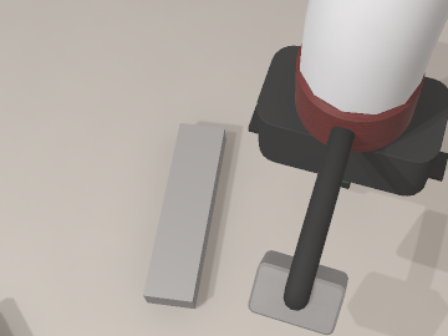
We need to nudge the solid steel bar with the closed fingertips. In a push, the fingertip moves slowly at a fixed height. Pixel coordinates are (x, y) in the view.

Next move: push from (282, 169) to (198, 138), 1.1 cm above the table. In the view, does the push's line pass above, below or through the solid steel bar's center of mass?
Above it

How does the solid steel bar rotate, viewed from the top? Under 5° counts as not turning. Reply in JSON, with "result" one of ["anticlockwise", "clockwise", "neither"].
{"result": "anticlockwise"}
